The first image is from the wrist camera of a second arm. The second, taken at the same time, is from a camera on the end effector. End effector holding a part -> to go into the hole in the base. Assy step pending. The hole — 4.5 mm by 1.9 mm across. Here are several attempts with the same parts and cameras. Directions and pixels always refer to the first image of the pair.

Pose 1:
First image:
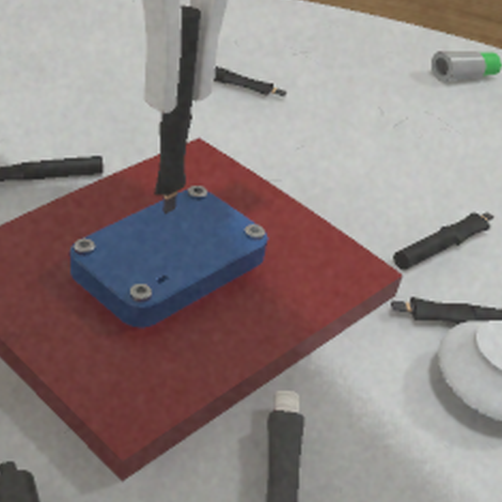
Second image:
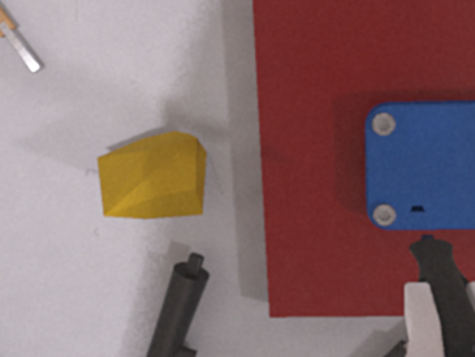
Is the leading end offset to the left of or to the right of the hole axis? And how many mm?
0.0 mm
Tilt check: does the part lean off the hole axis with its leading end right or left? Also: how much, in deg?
0 deg
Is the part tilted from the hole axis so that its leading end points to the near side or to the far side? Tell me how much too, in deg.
0 deg
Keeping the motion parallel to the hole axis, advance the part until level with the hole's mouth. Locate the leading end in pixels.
[162, 278]

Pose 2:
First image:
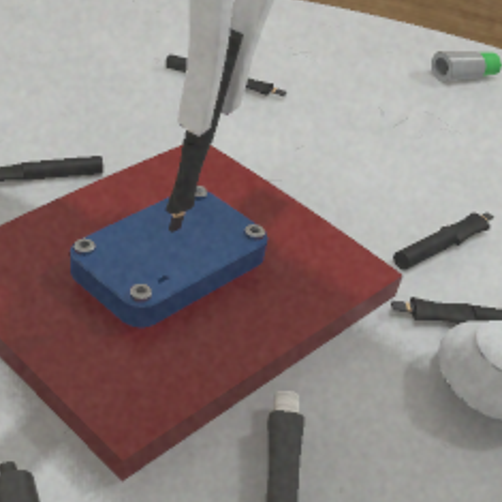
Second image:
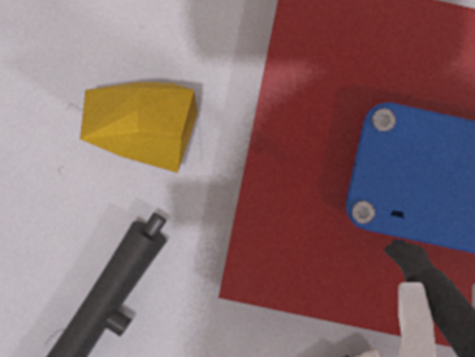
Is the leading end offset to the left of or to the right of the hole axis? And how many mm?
Right, 2.0 mm
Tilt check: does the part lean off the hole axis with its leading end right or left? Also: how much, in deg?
Left, 8 deg
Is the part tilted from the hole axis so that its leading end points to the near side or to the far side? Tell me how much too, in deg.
Near side, 4 deg
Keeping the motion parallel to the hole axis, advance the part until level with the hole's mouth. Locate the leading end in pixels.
[168, 286]

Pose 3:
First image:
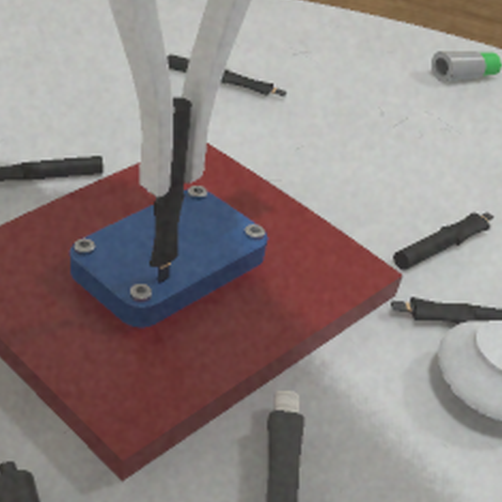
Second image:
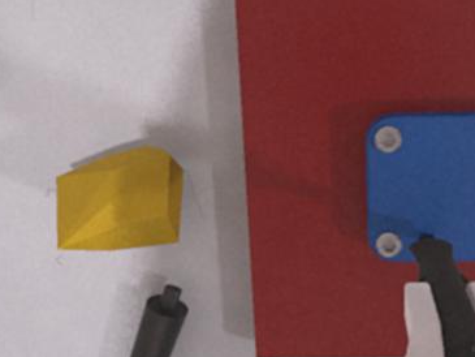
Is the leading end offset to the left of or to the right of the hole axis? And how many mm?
0.0 mm
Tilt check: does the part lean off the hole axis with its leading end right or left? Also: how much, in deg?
0 deg
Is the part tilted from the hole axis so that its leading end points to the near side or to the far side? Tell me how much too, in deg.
0 deg
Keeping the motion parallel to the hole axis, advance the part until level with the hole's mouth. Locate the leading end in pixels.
[162, 278]

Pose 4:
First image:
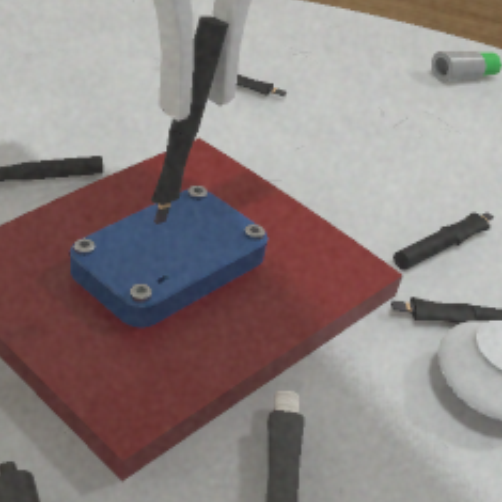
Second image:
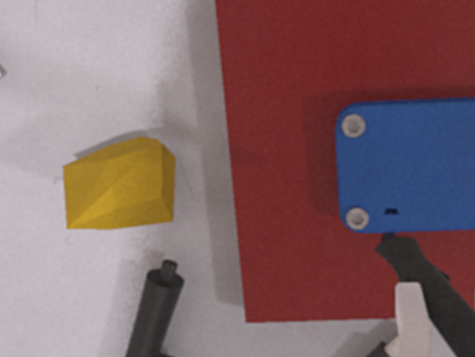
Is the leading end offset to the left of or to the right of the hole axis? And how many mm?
Left, 2.3 mm
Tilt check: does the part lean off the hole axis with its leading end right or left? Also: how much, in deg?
Left, 9 deg
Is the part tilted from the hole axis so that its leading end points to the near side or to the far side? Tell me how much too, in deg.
Near side, 8 deg
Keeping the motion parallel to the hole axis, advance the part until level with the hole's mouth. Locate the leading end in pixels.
[155, 280]

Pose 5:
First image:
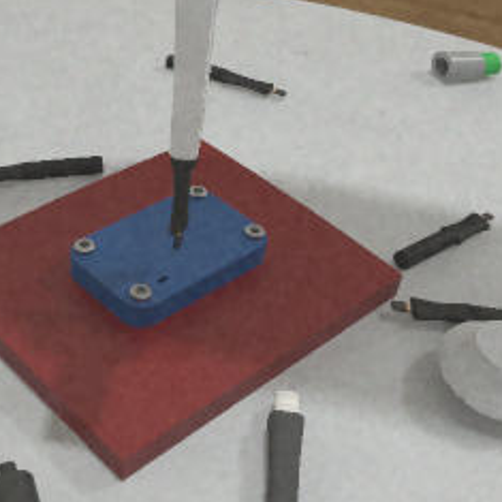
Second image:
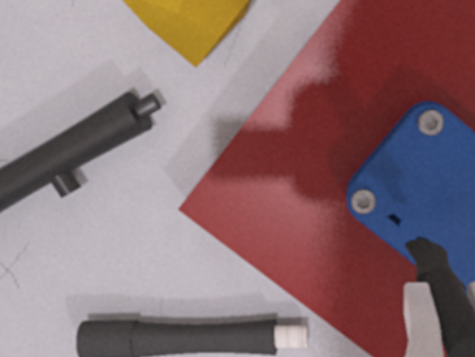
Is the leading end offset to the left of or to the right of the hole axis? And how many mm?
Right, 3.7 mm
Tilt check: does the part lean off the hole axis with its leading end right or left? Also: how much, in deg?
Right, 1 deg
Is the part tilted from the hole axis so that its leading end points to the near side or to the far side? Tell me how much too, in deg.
Near side, 2 deg
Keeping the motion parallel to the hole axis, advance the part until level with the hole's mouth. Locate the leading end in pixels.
[175, 266]

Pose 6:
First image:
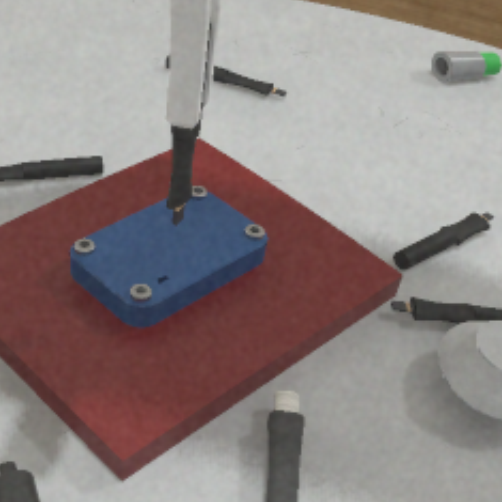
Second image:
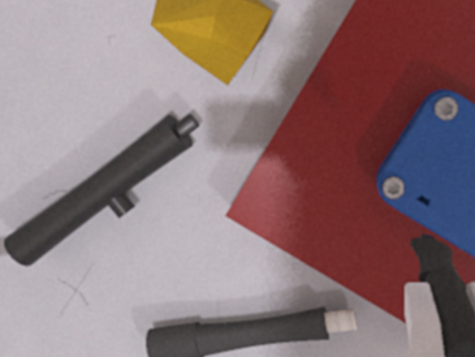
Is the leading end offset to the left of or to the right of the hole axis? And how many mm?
Right, 2.8 mm
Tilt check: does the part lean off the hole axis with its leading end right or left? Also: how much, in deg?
0 deg
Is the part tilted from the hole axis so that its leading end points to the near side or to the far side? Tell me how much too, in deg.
0 deg
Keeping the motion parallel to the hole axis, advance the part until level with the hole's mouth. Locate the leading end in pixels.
[171, 284]
